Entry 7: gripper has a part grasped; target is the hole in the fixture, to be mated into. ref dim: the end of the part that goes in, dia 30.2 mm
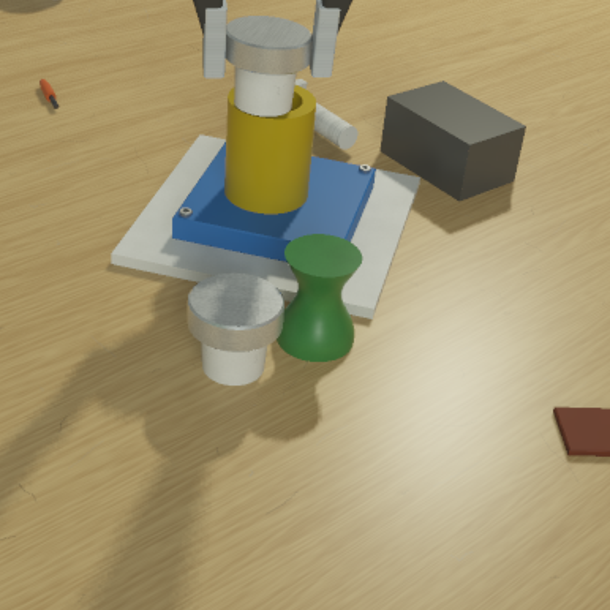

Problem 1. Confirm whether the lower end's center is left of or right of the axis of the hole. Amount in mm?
Left, 4.6 mm
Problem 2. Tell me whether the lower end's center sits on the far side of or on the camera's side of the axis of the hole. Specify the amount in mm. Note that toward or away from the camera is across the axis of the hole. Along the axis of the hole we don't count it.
Camera's side, 11.7 mm
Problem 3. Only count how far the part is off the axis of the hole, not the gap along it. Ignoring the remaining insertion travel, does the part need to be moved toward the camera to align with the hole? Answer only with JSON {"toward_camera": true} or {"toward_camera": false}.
{"toward_camera": false}
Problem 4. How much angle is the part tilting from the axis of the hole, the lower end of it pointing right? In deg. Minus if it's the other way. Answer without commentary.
-1
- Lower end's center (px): [262, 104]
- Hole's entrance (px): [272, 98]
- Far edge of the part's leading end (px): [263, 92]
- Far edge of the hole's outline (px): [273, 85]
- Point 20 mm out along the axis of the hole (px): [274, 61]
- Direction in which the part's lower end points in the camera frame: [-0.12, 0.80, 0.58]
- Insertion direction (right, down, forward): [-0.09, 0.79, 0.61]
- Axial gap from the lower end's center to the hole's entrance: 2.4 mm
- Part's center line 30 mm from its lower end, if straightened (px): [266, 46]
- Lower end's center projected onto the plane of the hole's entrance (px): [262, 108]
